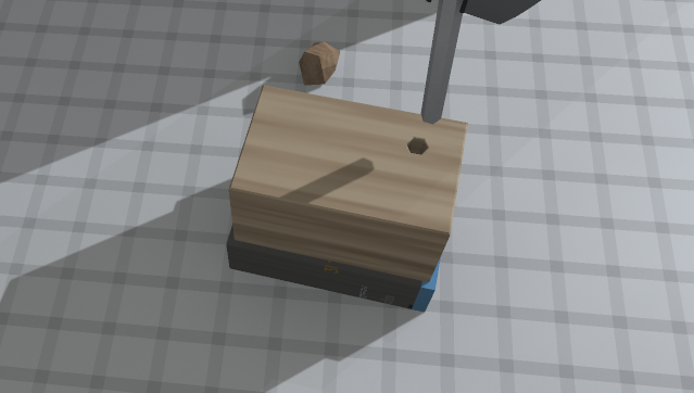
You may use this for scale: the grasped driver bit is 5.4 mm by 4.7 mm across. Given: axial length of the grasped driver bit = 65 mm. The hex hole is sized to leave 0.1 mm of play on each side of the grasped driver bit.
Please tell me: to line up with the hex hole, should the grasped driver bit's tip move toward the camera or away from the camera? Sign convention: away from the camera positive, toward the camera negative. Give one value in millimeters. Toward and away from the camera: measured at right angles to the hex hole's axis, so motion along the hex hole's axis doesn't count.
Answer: -3.2
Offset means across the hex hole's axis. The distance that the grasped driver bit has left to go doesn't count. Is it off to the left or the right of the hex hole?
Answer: right
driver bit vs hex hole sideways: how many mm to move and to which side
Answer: 1.2 mm, left
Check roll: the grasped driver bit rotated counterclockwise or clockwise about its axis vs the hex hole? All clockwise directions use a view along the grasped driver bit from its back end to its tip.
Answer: clockwise
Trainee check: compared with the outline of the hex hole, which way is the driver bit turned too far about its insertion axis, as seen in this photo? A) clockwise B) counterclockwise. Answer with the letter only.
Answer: A
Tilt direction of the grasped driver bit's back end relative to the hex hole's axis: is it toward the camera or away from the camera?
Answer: toward
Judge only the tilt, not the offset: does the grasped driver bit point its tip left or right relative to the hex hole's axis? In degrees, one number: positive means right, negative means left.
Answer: 4
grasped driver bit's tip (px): x=430, y=116
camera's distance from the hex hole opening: 20.0 cm
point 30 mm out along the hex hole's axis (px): x=439, y=69
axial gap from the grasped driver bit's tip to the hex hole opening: 9.2 mm
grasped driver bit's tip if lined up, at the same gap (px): x=423, y=124
